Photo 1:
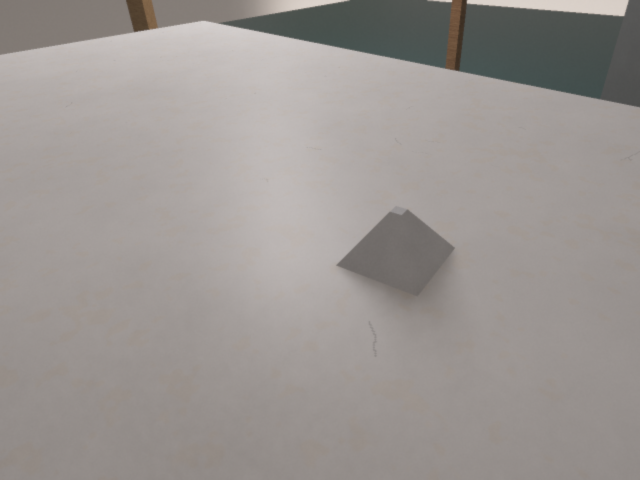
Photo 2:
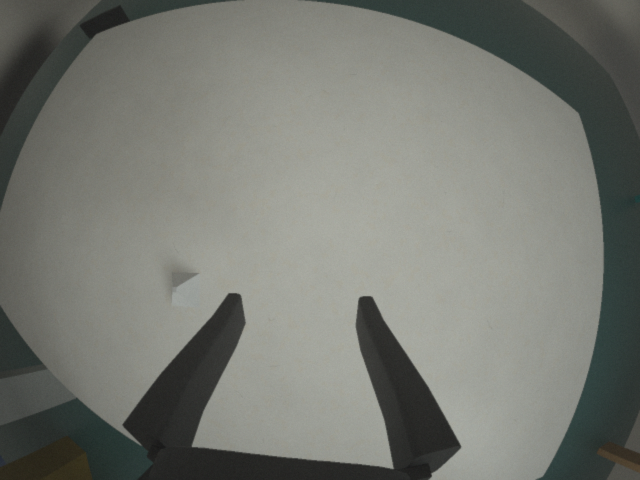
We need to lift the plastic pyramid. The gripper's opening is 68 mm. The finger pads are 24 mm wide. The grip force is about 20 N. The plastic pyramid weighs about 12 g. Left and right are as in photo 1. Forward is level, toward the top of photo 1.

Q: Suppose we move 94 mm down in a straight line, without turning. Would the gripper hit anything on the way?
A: No.
